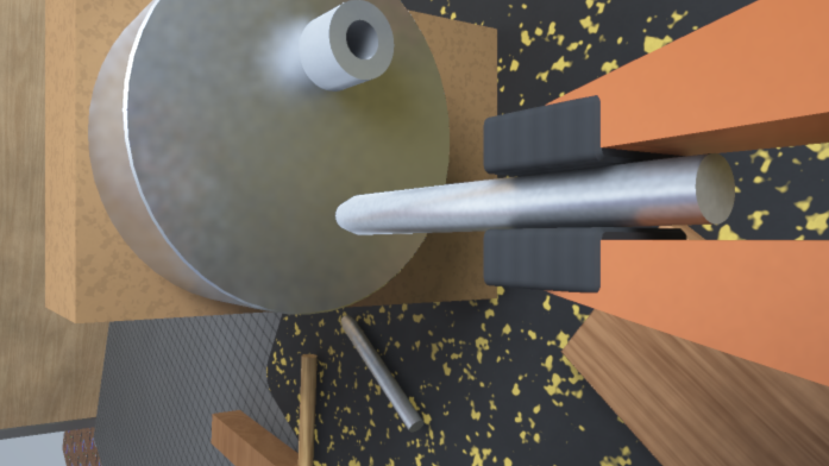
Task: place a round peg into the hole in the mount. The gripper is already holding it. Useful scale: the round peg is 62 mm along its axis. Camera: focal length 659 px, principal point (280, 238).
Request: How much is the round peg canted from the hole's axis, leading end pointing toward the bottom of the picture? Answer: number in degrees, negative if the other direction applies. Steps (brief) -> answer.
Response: Leading end at (346, 216)
50 mm back along its center line: (601, 197)
If it were straight, that would be at (600, 202)
The difference has a component of 4.6 px toward the top of the picture
At about 8.79 px/mm, that's 4.6 / 8.79 = 0.5 mm
Its rear end leans asin(0.5 / 50) = 1° that way, so its leading end points toward the bottom of the picture
Final answer: +1
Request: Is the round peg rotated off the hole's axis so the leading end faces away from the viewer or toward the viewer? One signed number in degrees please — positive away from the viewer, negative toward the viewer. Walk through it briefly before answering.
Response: If it were straight, the round peg would be seen about 34° from end-on
It's seen about 35° from end-on
Its rear end leans 35 - 34 = 1° away from the viewer, so its leading end points toward the viewer
Final answer: -1
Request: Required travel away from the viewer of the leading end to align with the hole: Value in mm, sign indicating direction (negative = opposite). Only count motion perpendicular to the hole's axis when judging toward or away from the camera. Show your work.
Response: Leading end at (346, 216), hole at (362, 39)
Gap along the axis ≈ 21.8 mm
Pushed straight in, it lands at (286, 219)
Its miss has a component of 118.3 px toward the viewer
Scale that way ≈ 3.9 px/mm
Offset = 118.3 / 3.9 = 30.3 mm
Final answer: +30.3
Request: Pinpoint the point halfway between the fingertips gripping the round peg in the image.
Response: (526, 203)
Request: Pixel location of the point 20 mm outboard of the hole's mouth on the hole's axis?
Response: (422, 12)
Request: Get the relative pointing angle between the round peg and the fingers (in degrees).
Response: 1°
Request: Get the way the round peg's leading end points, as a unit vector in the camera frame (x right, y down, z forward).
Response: [-0.48, 0.01, 0.88]
